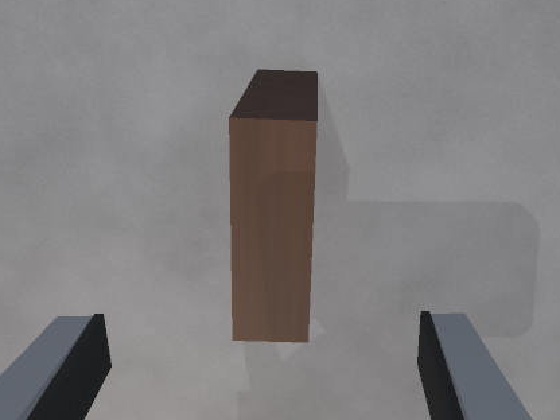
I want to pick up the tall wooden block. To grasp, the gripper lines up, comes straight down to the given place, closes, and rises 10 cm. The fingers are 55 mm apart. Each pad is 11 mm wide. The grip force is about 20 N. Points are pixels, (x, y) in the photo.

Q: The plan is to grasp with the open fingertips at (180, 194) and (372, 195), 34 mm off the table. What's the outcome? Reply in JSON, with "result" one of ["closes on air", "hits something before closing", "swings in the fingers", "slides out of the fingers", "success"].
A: {"result": "success"}
